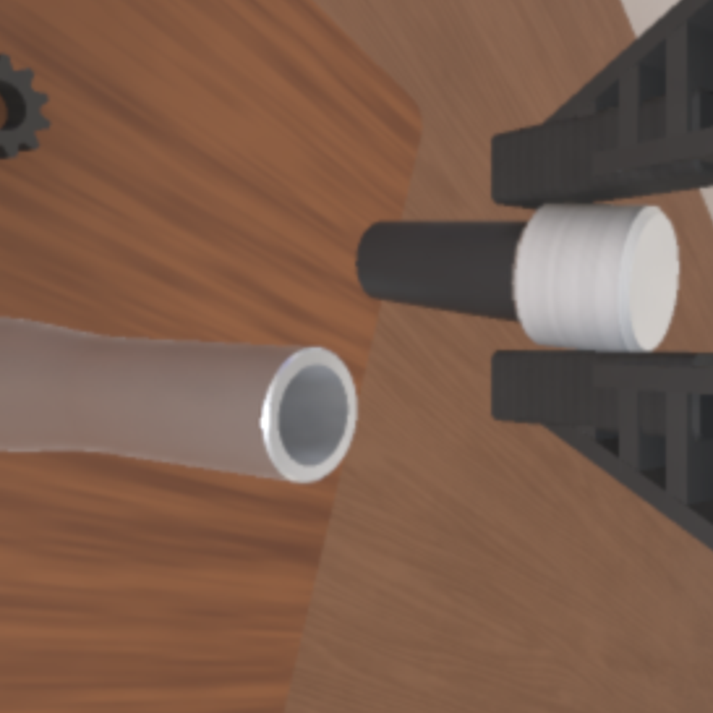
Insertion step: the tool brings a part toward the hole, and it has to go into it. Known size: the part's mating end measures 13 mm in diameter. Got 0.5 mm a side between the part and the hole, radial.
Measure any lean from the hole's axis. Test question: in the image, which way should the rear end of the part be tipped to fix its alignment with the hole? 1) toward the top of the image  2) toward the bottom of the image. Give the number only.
1
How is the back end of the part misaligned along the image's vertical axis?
Tilted down
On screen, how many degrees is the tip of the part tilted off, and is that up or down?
4°, up
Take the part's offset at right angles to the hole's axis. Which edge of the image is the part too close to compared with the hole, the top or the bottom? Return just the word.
top
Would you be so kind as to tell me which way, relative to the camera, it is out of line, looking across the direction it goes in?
Away from the camera
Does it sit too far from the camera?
Yes.
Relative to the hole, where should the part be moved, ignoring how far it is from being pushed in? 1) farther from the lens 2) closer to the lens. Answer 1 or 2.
2
